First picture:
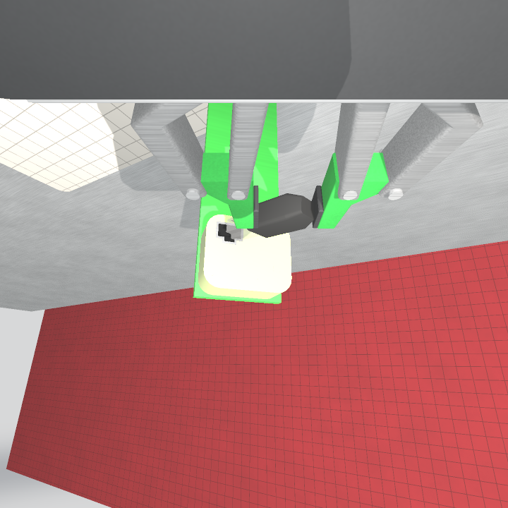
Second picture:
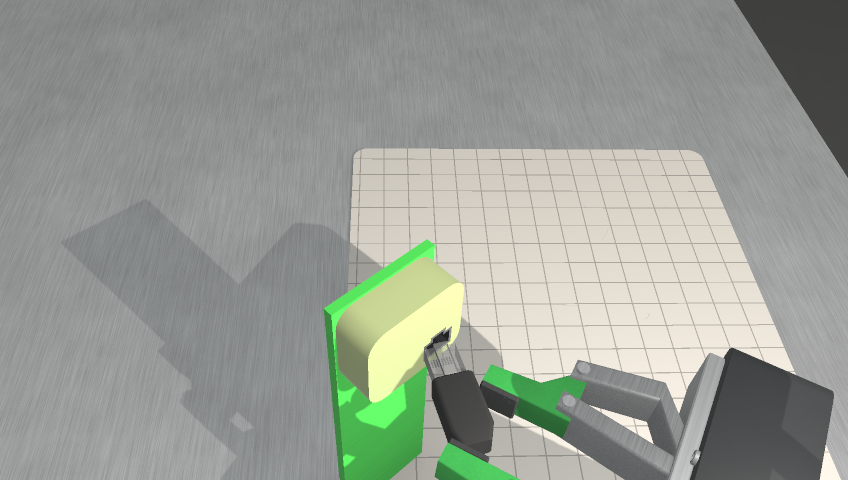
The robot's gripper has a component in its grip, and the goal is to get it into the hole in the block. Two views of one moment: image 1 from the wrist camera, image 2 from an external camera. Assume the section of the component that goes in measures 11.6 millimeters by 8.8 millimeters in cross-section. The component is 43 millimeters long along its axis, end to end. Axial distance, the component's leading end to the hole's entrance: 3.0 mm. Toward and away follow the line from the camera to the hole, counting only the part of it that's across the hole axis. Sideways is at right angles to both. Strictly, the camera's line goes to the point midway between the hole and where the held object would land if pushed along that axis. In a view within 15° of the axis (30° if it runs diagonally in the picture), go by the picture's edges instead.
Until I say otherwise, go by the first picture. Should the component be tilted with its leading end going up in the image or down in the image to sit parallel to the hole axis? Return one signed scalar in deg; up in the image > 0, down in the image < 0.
-5
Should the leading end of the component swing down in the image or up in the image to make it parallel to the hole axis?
Down
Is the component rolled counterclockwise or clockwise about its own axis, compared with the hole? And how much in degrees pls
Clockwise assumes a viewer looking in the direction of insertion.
0°
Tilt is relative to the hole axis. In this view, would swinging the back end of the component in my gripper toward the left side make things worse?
No
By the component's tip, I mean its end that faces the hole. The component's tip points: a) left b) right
a
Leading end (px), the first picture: (235, 229)
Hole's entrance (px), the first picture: (229, 231)
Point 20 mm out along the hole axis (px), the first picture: (241, 213)
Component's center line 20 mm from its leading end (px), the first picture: (265, 220)
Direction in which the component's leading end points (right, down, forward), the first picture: [-0.73, 0.15, 0.67]
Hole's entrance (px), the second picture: (437, 343)
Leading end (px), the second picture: (439, 351)
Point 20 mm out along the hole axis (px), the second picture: (476, 377)
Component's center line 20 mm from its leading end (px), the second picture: (456, 394)
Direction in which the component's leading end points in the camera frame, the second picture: [-0.27, -0.64, 0.72]
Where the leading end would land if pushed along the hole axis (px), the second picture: (433, 346)
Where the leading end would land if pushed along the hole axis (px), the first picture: (233, 231)
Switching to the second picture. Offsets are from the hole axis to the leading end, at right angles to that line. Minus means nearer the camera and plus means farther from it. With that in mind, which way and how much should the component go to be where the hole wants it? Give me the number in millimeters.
+0.8 mm
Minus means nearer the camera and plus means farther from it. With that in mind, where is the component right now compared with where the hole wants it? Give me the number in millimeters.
-0.8 mm
